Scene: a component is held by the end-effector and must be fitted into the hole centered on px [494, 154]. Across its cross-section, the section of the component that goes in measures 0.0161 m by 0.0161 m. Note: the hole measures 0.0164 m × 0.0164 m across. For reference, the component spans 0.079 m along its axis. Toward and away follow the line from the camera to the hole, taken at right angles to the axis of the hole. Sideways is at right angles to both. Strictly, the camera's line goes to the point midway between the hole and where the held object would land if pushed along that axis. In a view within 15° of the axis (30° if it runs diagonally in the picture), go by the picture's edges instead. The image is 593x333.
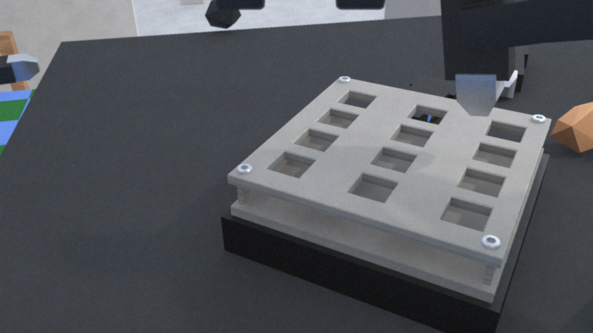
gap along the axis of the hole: 20.6 mm
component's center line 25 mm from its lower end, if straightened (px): [491, 58]

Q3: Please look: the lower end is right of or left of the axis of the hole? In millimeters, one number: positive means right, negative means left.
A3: -8.7
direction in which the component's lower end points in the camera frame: [0.18, 0.87, 0.46]

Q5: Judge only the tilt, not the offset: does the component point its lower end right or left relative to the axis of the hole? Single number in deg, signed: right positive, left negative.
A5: +11

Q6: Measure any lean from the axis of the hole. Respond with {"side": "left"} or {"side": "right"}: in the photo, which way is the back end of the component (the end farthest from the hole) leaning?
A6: {"side": "left"}
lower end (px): [481, 112]

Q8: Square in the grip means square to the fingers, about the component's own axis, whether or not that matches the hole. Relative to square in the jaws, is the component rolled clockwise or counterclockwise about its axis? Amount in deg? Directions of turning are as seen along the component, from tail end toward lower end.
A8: 0 degrees
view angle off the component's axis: 66 degrees
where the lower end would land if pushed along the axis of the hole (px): [473, 152]
